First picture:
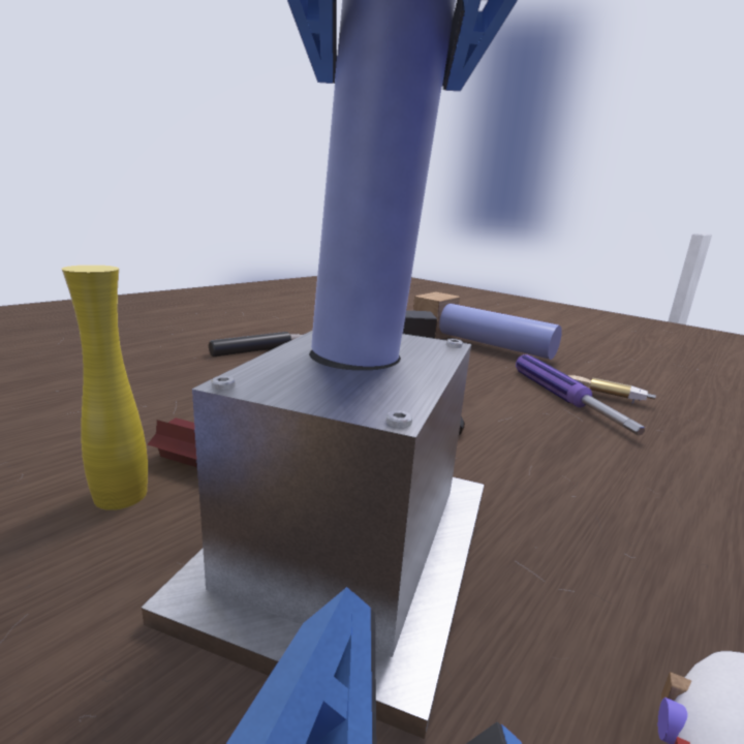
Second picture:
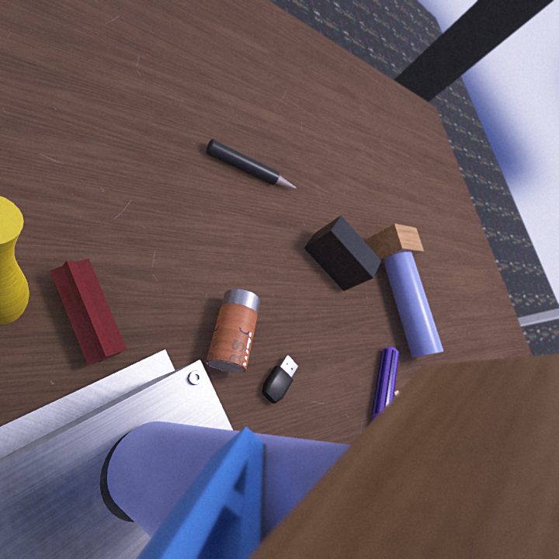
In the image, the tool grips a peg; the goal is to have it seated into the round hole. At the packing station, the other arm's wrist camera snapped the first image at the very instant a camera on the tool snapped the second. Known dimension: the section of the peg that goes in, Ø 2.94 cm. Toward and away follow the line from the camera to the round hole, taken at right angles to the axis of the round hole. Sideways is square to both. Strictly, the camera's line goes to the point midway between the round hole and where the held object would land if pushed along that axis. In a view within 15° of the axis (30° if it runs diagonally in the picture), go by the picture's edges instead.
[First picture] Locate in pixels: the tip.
(355, 349)

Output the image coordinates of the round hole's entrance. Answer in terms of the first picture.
(355, 355)

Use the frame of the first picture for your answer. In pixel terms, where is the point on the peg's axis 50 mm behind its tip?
(375, 191)

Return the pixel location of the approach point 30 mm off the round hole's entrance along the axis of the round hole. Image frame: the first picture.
(360, 263)

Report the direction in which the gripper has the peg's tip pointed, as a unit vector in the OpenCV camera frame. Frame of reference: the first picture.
[-0.13, 0.93, 0.36]

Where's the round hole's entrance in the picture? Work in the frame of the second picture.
(147, 470)

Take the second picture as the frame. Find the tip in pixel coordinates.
(152, 465)

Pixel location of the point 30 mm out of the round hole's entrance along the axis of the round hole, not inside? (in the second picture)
(176, 479)

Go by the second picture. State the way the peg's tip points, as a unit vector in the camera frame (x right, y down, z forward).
[-0.59, 0.27, 0.76]

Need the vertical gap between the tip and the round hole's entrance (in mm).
1 mm

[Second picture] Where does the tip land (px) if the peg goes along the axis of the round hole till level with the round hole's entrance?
(151, 465)

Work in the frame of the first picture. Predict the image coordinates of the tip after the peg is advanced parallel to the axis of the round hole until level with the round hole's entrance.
(355, 353)

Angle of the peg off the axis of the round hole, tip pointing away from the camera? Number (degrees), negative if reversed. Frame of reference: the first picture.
1.7

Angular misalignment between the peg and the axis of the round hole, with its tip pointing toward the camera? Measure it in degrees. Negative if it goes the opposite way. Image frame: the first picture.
-1.7

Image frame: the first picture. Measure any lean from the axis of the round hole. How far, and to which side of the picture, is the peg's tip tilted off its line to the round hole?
3.8° to the left

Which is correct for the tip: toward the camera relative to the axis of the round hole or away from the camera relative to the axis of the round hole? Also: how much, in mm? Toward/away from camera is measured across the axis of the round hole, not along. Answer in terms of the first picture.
away, 2 mm

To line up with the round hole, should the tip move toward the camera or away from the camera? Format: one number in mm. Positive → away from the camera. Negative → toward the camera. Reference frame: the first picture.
-2
